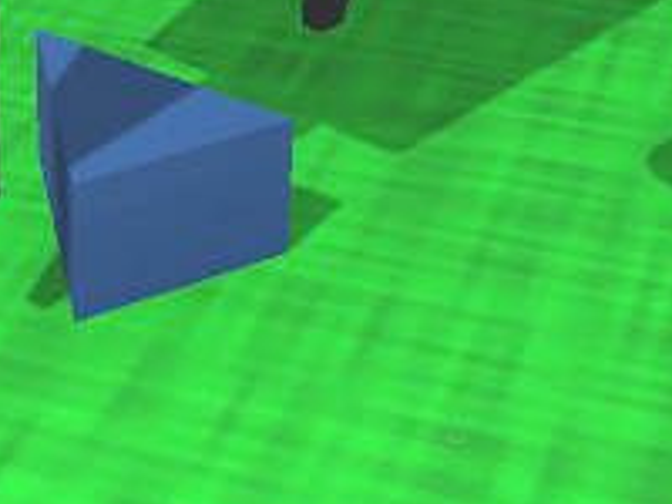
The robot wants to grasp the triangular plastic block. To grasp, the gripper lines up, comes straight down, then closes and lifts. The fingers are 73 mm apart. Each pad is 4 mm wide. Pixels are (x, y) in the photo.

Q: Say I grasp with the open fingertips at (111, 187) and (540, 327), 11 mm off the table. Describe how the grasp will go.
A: A finger hits the triangular plastic block on the way in.
